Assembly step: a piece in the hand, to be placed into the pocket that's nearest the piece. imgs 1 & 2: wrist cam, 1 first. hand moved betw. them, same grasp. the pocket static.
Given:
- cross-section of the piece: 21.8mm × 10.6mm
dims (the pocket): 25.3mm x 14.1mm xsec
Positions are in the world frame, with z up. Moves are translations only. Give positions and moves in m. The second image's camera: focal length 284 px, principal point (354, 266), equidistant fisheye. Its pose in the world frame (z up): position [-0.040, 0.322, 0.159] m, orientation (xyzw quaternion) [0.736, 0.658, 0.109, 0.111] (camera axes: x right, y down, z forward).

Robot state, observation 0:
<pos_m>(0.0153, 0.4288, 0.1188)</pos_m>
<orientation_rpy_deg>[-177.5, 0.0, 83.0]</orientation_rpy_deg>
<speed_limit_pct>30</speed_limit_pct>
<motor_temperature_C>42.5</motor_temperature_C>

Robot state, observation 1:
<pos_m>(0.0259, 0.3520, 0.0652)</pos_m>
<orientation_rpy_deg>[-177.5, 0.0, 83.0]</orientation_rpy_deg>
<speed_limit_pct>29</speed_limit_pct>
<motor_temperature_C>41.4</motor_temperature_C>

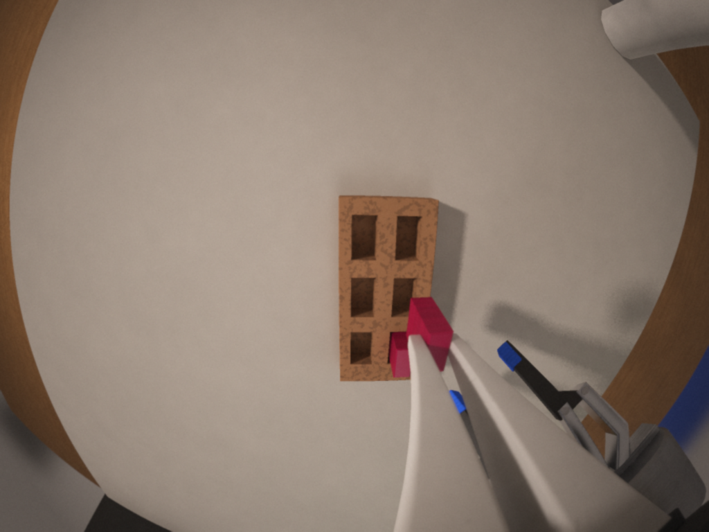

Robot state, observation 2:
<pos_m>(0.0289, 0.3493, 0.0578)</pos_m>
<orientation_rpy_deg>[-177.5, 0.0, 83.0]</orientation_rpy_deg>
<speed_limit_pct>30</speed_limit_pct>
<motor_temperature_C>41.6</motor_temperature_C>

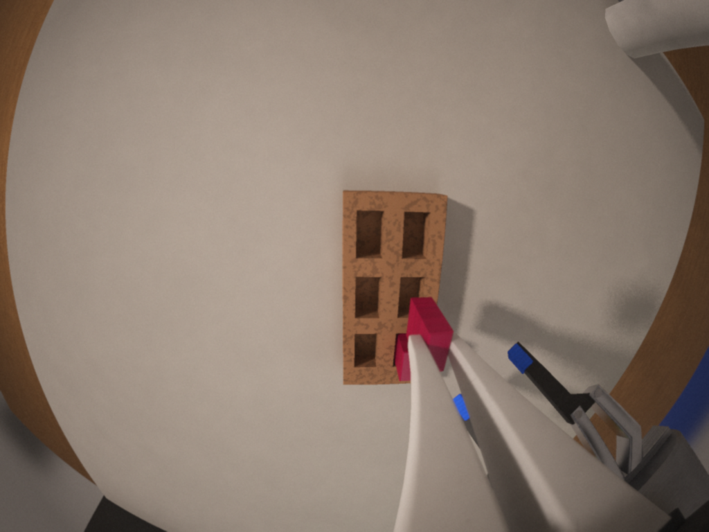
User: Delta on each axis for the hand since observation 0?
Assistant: (0.0136, -0.0795, -0.0610)
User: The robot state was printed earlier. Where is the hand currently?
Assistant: (0.0289, 0.3493, 0.0578)
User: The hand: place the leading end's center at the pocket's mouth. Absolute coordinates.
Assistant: (0.0290, 0.3499, 0.0363)
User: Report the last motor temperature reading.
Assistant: 41.6 C
